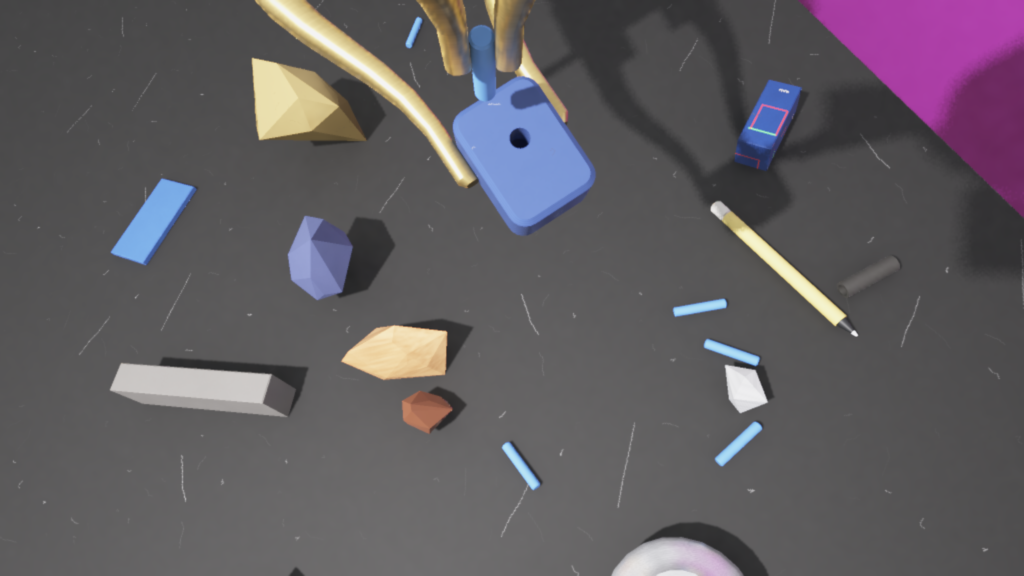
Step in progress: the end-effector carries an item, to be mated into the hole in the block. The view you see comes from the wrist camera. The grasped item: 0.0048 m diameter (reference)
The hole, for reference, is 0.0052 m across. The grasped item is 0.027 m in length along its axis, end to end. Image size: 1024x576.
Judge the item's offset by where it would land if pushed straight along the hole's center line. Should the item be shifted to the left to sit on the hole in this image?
No

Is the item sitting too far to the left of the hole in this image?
Yes

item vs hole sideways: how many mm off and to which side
8.0 mm, left

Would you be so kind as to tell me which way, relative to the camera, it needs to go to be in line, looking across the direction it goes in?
Toward the camera

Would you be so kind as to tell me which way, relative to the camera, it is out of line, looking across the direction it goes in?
Away from the camera
